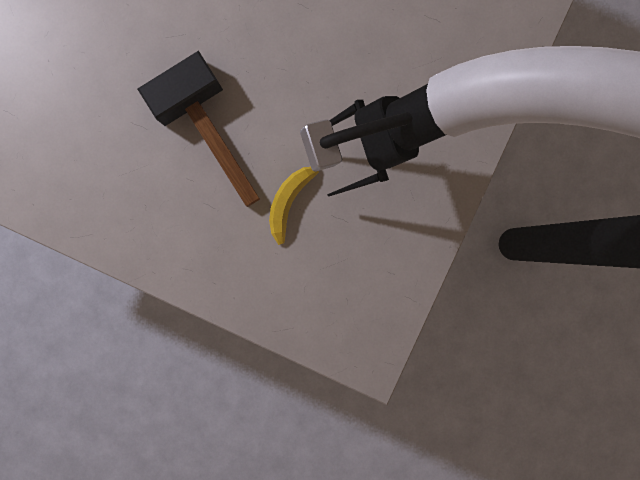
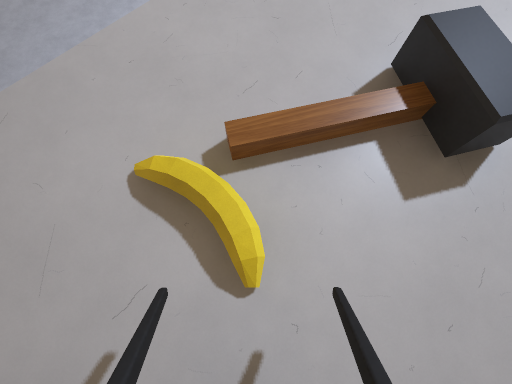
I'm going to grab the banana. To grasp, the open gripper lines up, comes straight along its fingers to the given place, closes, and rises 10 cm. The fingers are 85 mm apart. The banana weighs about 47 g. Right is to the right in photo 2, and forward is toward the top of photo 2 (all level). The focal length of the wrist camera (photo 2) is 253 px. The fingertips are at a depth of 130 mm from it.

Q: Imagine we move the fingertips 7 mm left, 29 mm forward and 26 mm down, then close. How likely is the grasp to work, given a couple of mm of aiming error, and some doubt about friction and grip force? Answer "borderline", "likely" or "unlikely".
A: borderline

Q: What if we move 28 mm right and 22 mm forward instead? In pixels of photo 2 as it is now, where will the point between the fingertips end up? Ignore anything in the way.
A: (302, 247)

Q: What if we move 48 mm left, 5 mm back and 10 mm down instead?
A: (162, 299)

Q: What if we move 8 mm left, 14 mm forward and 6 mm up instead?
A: (234, 261)

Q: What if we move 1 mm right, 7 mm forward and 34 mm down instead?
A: (252, 278)

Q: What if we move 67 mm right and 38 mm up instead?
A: (428, 293)

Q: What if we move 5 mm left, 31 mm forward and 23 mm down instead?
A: (242, 238)
